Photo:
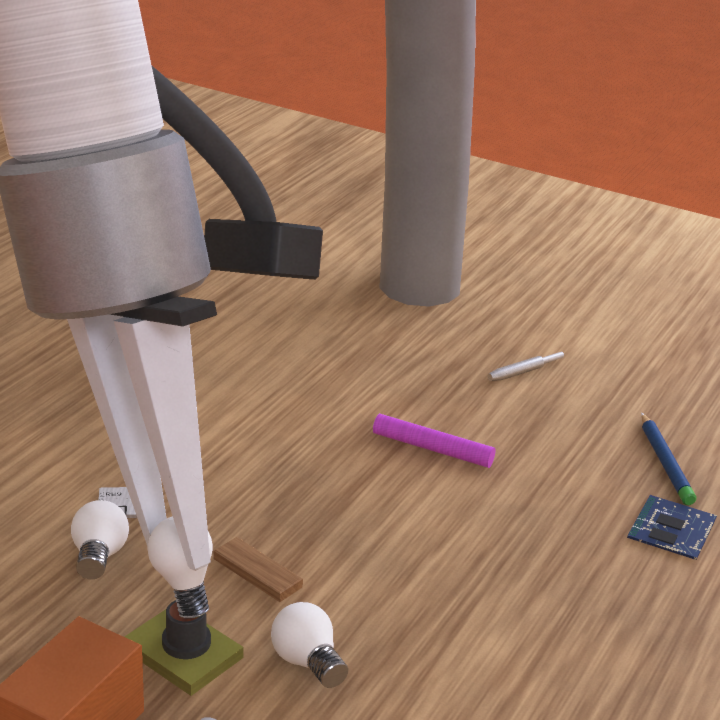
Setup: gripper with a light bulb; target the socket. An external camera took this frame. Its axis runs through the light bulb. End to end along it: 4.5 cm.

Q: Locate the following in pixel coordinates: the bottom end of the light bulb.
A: [194, 611]

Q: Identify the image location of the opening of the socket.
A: [186, 610]

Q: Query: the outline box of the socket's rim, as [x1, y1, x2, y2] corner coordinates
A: [169, 599, 202, 621]

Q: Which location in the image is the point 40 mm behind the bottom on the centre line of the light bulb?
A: [175, 528]

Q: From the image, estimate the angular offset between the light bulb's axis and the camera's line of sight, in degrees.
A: 67 degrees

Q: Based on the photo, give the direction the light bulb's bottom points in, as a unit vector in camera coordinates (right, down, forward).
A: [0.17, 0.95, 0.25]

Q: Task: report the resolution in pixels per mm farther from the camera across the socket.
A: 1.5

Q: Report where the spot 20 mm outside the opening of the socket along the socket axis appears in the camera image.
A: [185, 575]

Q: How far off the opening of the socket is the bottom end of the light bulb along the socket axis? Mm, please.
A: 4.3 mm

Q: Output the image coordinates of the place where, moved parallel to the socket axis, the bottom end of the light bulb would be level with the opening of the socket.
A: [194, 619]

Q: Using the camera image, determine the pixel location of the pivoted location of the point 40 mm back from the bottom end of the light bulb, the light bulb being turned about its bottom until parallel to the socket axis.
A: [193, 540]

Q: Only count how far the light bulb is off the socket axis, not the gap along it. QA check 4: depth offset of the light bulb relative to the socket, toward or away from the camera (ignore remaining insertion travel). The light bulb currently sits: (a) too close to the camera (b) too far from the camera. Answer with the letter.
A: a

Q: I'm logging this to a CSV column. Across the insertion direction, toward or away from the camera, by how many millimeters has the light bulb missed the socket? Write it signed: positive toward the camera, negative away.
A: 6.2

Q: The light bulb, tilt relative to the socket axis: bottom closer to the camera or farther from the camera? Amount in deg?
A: closer, 17 degrees

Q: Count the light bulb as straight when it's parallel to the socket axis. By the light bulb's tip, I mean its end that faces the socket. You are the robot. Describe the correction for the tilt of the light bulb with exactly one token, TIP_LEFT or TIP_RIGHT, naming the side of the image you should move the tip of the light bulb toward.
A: TIP_LEFT

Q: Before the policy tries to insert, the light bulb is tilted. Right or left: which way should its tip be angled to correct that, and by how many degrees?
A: Left, 11 degrees

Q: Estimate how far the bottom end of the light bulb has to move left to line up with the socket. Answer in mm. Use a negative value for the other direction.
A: +3.6

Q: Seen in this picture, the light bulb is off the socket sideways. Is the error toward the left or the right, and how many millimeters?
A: Toward the right, 3.6 mm
